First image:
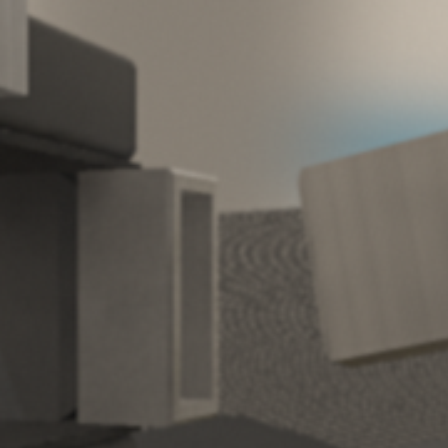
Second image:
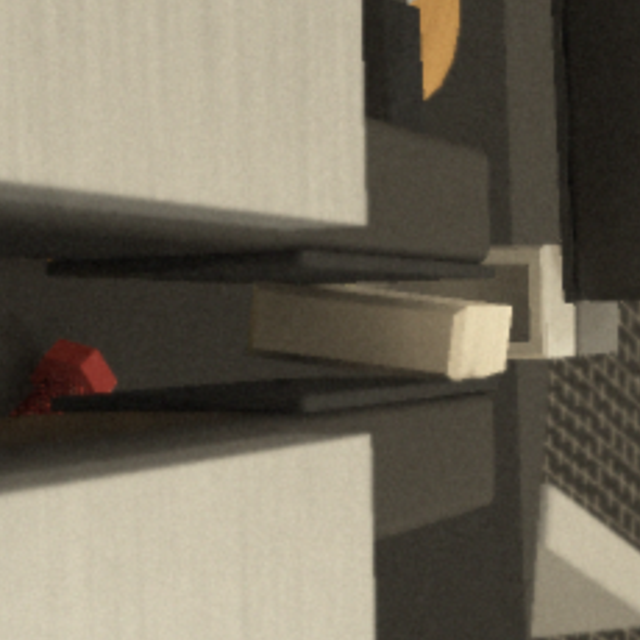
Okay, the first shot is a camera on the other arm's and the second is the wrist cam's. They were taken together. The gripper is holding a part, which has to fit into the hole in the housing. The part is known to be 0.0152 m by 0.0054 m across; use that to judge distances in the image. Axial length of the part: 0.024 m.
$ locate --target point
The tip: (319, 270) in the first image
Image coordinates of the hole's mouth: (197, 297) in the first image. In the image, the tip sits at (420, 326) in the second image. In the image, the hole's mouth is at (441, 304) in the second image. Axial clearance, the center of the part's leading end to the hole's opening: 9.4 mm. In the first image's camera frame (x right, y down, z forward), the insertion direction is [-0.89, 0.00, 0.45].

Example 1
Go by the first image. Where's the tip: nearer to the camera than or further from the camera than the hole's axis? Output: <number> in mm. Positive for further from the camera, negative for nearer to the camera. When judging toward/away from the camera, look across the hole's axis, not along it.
2.0
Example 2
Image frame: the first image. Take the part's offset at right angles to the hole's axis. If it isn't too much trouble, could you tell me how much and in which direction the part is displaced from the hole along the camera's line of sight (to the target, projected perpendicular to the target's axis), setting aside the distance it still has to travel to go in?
2.0 mm away from the camera
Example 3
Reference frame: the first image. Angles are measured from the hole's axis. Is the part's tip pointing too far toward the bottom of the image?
Yes
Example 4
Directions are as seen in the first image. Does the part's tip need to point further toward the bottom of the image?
No
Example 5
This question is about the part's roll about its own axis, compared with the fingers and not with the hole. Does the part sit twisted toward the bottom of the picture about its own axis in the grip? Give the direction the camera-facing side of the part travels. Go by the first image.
No
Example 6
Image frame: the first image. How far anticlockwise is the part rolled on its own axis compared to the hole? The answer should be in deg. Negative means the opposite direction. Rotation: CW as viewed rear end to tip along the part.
-8
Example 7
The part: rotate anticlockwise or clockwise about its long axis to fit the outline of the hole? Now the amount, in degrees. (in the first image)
8° anticlockwise
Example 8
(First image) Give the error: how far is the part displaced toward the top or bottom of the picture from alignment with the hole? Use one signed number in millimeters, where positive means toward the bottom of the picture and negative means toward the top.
-2.0 mm
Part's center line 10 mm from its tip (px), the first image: (446, 241)
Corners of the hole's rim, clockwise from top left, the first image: (179, 188), (213, 194), (213, 399), (179, 405)
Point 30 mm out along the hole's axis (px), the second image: (280, 303)
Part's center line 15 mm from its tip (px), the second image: (381, 329)
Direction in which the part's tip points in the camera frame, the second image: [0.18, -0.04, 0.98]
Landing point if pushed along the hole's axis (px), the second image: (462, 325)
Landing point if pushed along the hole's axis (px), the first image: (206, 271)
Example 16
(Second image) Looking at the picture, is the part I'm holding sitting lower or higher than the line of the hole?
lower
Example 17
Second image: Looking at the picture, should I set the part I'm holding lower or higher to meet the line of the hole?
higher
